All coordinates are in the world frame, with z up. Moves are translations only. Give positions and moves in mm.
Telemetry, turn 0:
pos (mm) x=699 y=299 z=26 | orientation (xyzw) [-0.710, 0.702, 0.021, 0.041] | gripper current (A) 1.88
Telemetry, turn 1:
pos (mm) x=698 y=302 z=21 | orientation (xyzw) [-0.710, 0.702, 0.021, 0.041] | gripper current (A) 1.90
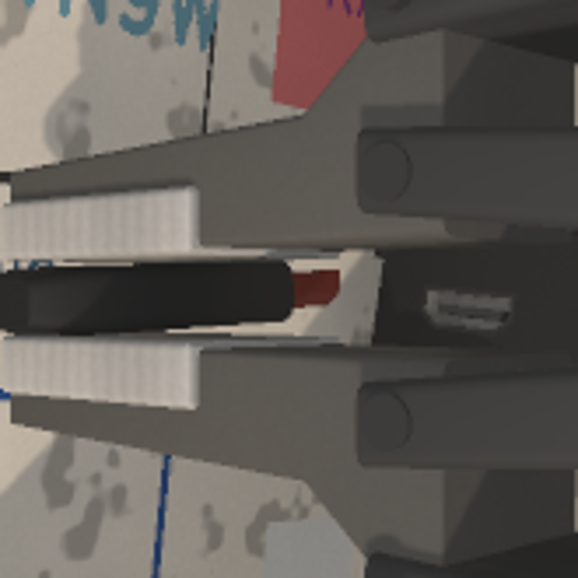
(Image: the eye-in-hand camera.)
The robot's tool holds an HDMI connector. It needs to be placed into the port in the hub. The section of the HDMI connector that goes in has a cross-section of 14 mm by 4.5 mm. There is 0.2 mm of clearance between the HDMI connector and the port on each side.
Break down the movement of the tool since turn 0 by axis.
x=-1 y=3 z=-5
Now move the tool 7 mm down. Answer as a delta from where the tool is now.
x=0 y=0 z=-7
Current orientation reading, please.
[-0.710, 0.702, 0.021, 0.041]
